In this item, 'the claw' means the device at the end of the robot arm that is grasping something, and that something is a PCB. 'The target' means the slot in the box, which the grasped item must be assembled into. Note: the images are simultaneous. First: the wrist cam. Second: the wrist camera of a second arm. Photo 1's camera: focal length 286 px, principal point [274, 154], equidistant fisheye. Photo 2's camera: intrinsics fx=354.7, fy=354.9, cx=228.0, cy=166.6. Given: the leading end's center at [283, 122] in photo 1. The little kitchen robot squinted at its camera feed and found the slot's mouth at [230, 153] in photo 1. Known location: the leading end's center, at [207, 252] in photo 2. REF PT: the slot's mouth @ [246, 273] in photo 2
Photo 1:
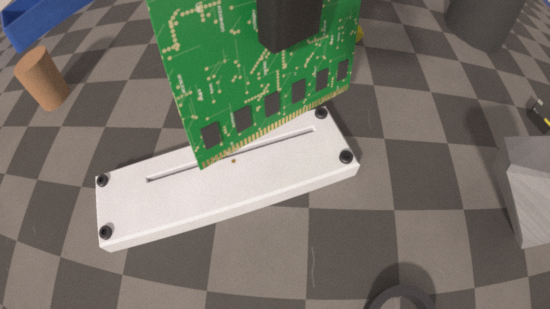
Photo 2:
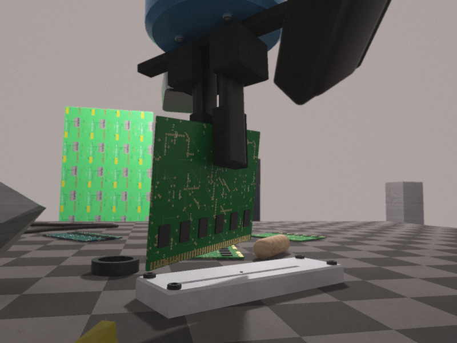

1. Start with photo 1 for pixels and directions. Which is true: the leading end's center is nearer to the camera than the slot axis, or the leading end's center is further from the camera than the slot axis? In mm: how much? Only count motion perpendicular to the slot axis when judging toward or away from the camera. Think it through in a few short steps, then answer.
Photo 1: leading end at [283, 122], slot at [230, 153]
Photo 2: leading end at [207, 252], slot at [246, 273]
Let g be the gap along the axis, d the offset away from photo 1's camera, and s the offset to the right in photo 1
s ≈ 26.2 mm
In photo 1 it looks 7.1 mm out along the axis: 0.55 g + 0.82 d - 0.14 s = 7.1
In photo 2 it looks 10.5 mm out along the axis: 0.98 g - 0.18 d - 0.09 s = 10.5
Solving: g = 13.8 mm, d = 3.9 mm
Final answer: Further, 3.9 mm
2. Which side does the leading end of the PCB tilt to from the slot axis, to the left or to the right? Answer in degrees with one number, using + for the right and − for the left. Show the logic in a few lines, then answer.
Leading end at [283, 122]
30 mm back along its center line: [282, 65]
If it were straight, that would be at [284, 73]
The difference has a component of 0.1 px to the left
At about 2.64 px/mm, that's 0.1 / 2.64 = 0.0 mm
Its top leans asin(0.0 / 30) = 0° that way
Final answer: 0
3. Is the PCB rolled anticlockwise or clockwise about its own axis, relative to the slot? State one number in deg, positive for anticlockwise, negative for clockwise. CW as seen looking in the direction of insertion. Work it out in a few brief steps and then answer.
Across its leading end, its midline runs from [204, 167] to [344, 89]
Matched to the slot, that would run from [195, 147] to [360, 103]
So it's rolled about 18° anticlockwise
Final answer: 18
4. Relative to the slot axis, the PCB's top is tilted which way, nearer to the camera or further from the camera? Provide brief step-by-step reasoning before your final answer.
If it were straight, the PCB would be seen about 38° from end-on
It's seen about 47° from end-on
Its top leans 47 - 38 = 9° further from the camera, so its leading end points nearer to the camera
Final answer: Further
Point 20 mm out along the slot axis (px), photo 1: [224, 128]
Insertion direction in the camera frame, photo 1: [0.01, 0.53, 0.85]
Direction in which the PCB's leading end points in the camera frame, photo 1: [0.03, 0.65, 0.76]
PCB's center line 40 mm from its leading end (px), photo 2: [213, 179]
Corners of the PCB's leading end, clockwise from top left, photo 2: [148, 269], [247, 239], [249, 240], [151, 270]
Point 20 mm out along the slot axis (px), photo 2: [246, 238]
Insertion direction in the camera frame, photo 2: [-0.02, 1.00, -0.09]
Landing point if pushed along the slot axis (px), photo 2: [206, 278]
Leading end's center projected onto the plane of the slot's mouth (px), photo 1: [283, 140]
